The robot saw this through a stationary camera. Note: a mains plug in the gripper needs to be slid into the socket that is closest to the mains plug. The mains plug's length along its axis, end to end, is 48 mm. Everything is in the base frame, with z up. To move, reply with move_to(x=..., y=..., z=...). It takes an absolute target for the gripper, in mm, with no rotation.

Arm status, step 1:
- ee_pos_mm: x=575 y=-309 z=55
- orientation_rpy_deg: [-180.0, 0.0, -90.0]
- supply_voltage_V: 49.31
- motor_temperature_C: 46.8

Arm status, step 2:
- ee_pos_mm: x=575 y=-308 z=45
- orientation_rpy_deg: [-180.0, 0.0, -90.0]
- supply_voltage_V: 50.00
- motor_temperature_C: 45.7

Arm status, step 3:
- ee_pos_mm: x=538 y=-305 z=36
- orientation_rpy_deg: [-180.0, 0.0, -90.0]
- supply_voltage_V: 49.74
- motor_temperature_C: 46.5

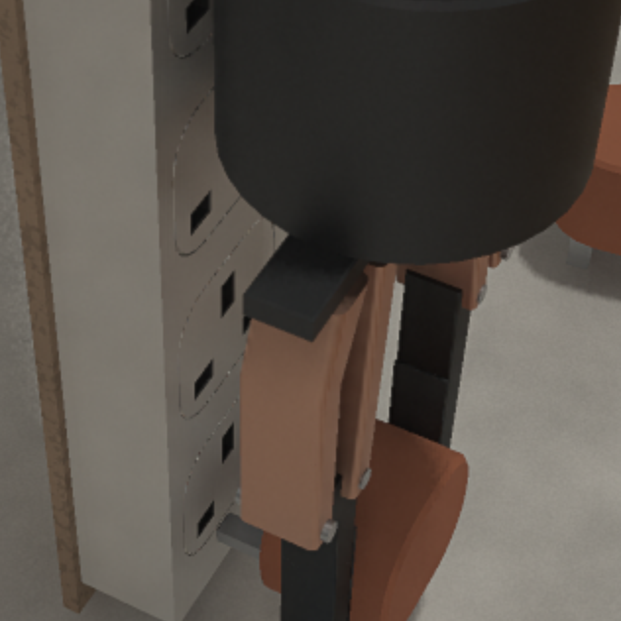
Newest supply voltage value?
49.74 V
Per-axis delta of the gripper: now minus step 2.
x=-37 y=3 z=-9
